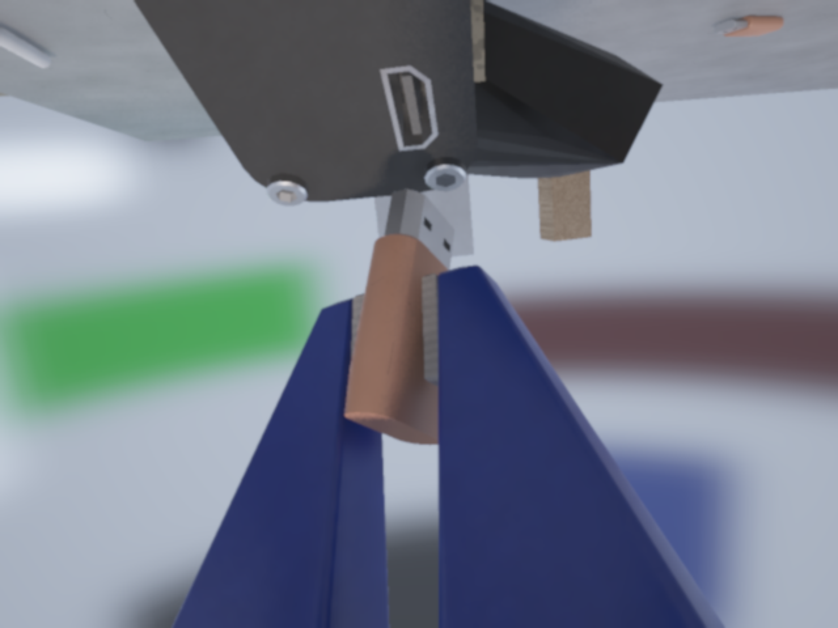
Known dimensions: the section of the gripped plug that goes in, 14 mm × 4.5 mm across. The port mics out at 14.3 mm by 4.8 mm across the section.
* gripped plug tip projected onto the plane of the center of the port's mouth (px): [426, 164]
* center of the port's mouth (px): [412, 111]
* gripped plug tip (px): [428, 214]
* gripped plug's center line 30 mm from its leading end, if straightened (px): [434, 402]
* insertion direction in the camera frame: [-0.02, -0.91, 0.41]
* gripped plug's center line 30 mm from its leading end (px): [400, 400]
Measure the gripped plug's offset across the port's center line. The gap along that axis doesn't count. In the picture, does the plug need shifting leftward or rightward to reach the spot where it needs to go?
It needs shifting leftward.
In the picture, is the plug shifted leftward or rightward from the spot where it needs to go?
It's shifted rightward.
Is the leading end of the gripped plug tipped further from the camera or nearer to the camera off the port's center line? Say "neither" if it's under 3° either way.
neither
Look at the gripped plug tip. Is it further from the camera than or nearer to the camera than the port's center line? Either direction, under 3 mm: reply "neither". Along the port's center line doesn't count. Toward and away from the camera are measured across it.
further
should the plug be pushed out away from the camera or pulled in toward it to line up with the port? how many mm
pulled in toward the camera, 11.7 mm
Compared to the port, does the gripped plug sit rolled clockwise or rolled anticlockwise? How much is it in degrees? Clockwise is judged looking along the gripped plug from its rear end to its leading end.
anticlockwise, 23°
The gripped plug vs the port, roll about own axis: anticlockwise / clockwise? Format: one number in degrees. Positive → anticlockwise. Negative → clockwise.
23
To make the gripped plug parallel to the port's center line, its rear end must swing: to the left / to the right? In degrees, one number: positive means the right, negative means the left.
9
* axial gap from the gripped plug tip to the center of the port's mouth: 9.8 mm
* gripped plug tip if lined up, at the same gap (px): [413, 165]
